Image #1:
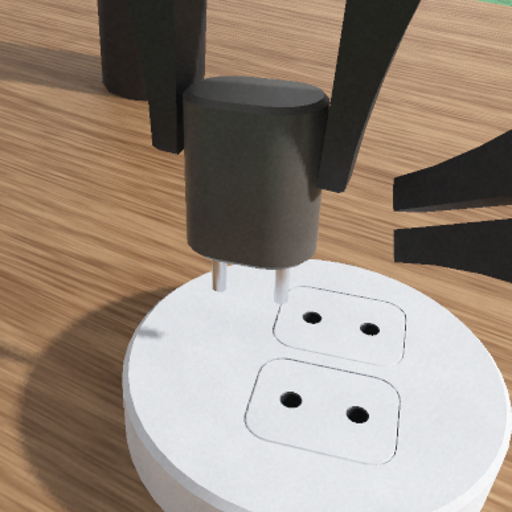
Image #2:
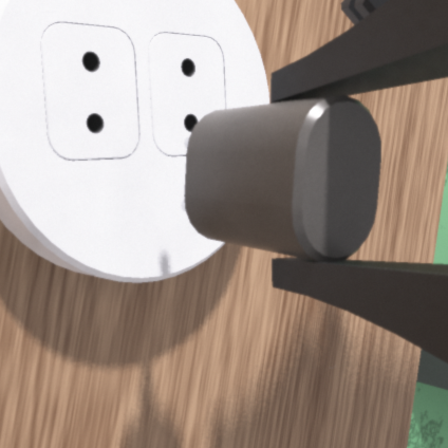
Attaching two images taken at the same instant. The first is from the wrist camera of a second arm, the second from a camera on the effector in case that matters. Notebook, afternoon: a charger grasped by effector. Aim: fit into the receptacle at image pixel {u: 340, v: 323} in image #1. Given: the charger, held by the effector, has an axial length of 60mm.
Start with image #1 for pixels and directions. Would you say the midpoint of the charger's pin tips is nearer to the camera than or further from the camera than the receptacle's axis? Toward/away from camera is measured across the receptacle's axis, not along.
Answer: Nearer
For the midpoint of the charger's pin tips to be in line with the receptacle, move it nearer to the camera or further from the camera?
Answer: Further
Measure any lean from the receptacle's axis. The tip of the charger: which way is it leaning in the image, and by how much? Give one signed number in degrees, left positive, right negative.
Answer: -3°
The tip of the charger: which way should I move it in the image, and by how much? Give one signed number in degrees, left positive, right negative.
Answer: 3°
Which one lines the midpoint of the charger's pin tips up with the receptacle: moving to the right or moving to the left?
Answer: Right
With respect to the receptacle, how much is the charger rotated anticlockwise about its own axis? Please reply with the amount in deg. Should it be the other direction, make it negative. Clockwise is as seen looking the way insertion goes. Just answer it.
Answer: -5
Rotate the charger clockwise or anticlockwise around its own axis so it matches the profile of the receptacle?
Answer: Anticlockwise
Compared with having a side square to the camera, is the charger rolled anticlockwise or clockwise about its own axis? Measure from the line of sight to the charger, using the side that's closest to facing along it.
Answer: Clockwise
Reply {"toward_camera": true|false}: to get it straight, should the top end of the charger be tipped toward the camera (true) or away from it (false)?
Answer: {"toward_camera": true}
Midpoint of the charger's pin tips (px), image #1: [249, 295]
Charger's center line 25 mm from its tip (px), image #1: [252, 218]
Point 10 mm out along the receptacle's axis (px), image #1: [345, 299]
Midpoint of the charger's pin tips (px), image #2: [187, 174]
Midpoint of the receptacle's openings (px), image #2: [93, 92]
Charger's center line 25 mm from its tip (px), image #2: [239, 176]
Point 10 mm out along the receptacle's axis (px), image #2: [109, 87]
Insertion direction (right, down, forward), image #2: [-0.54, -0.05, 0.84]
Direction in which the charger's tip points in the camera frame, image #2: [-0.48, -0.11, 0.87]
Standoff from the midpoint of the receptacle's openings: 20 mm
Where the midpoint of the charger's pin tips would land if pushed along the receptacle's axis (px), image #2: [150, 176]
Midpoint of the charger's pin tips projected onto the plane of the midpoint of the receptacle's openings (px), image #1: [245, 345]
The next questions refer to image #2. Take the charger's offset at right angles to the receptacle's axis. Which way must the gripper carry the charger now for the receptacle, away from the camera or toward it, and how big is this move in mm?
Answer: Toward the camera, 16 mm.
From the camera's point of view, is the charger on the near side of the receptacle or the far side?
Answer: The far side.
